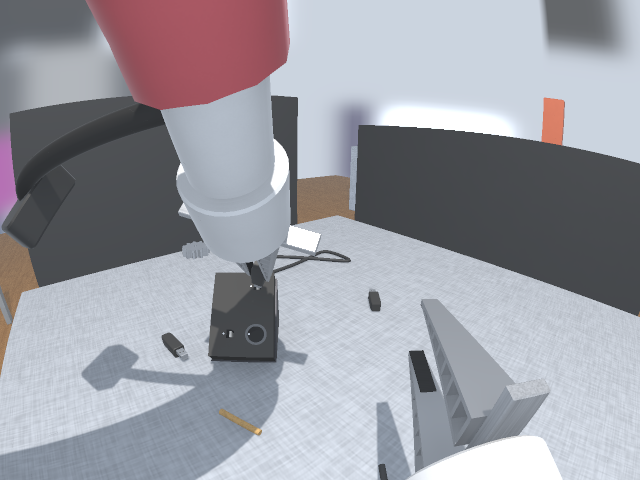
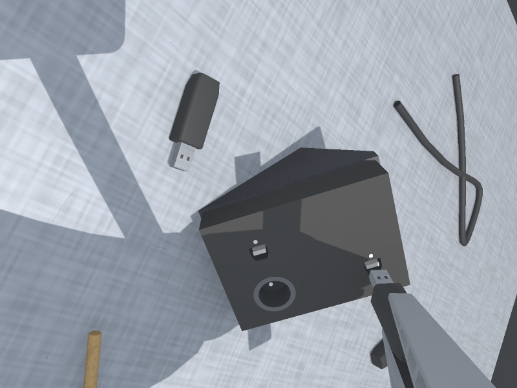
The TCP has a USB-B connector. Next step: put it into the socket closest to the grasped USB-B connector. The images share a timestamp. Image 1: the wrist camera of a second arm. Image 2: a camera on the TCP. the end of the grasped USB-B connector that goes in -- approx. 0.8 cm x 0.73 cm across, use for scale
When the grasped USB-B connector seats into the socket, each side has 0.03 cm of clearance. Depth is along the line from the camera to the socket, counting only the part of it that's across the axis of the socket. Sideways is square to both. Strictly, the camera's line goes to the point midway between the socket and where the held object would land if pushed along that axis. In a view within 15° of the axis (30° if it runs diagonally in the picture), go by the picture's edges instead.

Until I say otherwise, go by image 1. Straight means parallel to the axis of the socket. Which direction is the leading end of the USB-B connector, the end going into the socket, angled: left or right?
left
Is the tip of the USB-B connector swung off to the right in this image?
No.
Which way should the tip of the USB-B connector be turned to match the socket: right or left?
Right
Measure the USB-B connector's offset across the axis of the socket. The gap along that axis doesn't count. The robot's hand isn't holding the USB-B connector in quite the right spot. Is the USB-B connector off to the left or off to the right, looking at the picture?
It's off to the right.
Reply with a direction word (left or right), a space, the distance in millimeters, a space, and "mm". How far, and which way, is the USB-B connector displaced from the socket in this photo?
right 1.8 mm
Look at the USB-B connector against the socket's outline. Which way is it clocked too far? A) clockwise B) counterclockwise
A
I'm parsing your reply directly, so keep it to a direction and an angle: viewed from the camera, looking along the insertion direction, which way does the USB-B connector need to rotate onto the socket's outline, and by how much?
counterclockwise 19°
